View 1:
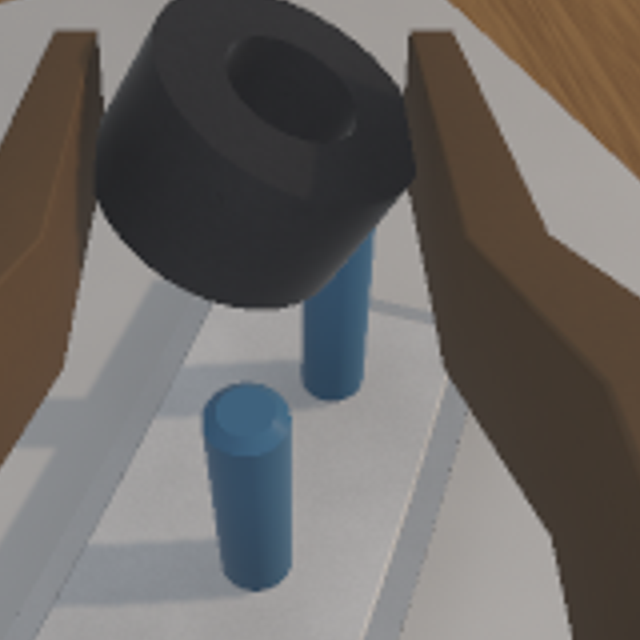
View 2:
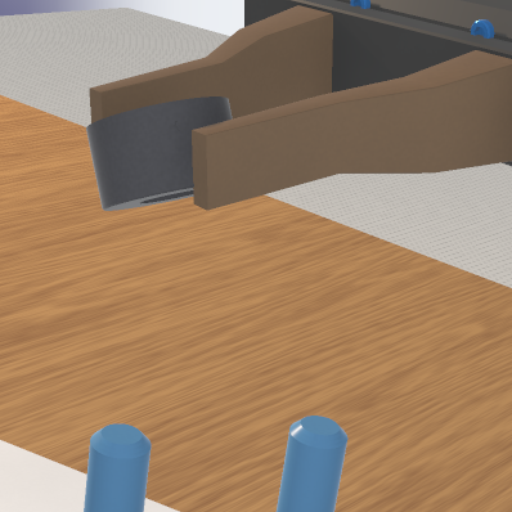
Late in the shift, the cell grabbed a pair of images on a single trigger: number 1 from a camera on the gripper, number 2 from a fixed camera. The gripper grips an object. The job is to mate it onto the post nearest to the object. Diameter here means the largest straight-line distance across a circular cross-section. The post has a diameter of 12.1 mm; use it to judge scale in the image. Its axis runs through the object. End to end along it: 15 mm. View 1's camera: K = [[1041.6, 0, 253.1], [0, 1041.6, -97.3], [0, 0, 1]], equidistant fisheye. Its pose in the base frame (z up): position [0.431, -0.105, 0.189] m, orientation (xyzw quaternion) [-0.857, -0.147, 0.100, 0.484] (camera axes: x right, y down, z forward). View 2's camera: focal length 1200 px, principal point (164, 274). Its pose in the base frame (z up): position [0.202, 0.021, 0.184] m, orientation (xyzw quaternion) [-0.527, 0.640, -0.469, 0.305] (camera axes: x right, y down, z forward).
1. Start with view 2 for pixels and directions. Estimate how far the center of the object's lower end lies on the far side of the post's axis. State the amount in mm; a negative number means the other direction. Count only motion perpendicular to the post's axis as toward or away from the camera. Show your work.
View 2: bottom at (173, 196), post at (121, 433)
View 1: bottom at (218, 197), post at (245, 411)
Let g be the gap along the axis, d the offset away from view 2's camera, and s the offset to the right in view 2
s ≈ 5.0 mm
In view 2 it looks 44.0 mm out along the axis: 0.87 g + 0.49 d - 0.01 s = 44.0
In view 1 it looks 20.8 mm out along the axis: 0.52 g - 0.56 d - 0.65 s = 20.8
Solving: g = 49.1 mm, d = 2.7 mm
Answer: 2.7

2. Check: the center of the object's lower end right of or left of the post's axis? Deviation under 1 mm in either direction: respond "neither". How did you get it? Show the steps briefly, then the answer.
Bottom at (173, 196), post at (121, 433)
Gap along the axis ≈ 49.2 mm
Pushed straight on, it lands at (147, 429)
Its miss has a component of 25.4 px right
Scale that way ≈ 5.05 px/mm
Offset = 25.4 / 5.05 = 5.0 mm
Answer: Right

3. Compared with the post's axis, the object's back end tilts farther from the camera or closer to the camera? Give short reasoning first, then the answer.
If it were straight, the object would be seen about 72° from end-on
It's seen about 94° from end-on
Its back end leans 94 - 72 = 22° farther from the camera, so its bottom points closer to the camera
Answer: Farther
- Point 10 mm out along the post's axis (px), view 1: (242, 371)
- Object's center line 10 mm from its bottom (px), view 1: (265, 128)
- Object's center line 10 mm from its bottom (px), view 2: (163, 142)
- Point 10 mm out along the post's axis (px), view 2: (126, 388)
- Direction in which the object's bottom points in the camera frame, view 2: [0.20, 0.98, 0.00]
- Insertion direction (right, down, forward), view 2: [-0.10, 0.92, 0.37]
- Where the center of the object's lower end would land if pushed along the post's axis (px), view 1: (238, 447)
